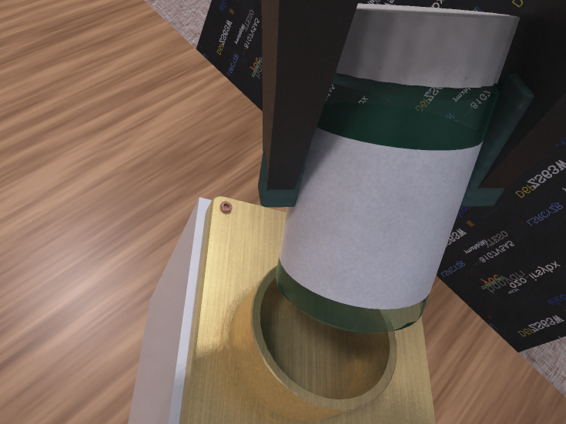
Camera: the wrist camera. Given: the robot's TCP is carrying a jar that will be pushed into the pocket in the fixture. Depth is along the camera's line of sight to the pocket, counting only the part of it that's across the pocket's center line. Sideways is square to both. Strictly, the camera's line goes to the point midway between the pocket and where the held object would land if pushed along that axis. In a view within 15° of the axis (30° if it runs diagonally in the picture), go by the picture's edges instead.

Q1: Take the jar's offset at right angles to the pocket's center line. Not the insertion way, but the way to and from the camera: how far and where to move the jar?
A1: 3 mm closer to the camera
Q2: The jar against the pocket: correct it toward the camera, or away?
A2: toward the camera
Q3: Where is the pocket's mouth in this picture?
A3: (325, 327)
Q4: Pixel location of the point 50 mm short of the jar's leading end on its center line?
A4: (392, 109)
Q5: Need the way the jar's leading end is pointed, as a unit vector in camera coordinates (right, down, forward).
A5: [-0.05, 0.89, 0.46]
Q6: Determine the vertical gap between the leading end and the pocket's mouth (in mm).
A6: 13 mm
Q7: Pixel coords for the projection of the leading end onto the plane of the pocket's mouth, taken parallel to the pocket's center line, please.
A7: (323, 308)
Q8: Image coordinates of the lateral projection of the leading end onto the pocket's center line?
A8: (348, 312)
